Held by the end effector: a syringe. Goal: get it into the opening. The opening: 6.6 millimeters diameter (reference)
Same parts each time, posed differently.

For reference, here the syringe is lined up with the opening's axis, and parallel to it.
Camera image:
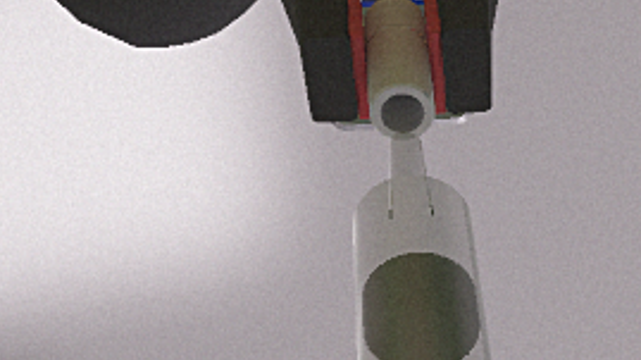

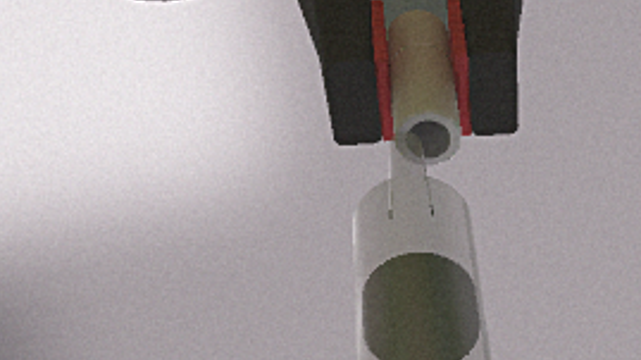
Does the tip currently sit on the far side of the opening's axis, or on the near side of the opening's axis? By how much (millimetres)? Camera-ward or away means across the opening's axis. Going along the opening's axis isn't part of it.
near side, 0.7 mm

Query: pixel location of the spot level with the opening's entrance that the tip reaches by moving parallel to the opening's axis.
[404, 137]

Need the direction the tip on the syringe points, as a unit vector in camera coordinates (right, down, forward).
[-0.14, -0.63, 0.76]

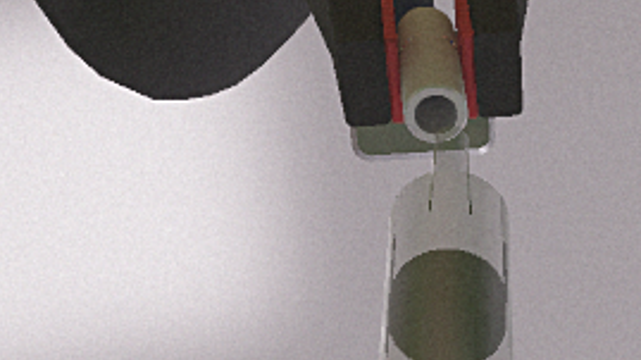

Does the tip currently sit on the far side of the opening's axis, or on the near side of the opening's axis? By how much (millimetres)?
near side, 2.1 mm

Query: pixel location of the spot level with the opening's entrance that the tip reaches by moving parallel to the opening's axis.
[446, 100]

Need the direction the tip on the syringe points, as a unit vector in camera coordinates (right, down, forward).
[-0.06, -0.64, 0.76]

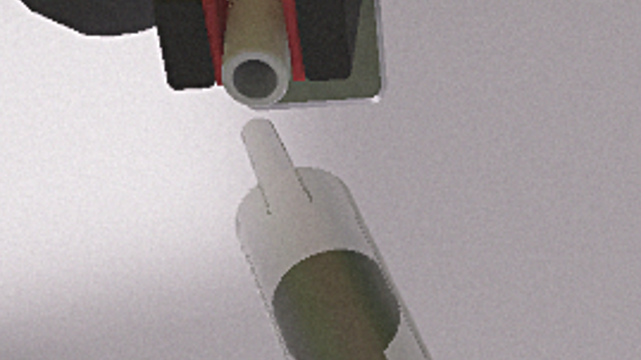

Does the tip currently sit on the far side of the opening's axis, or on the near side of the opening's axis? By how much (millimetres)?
near side, 1.3 mm

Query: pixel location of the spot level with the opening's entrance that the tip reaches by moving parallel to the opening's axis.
[261, 72]

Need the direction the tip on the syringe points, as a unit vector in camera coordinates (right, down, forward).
[-0.39, -0.65, 0.66]
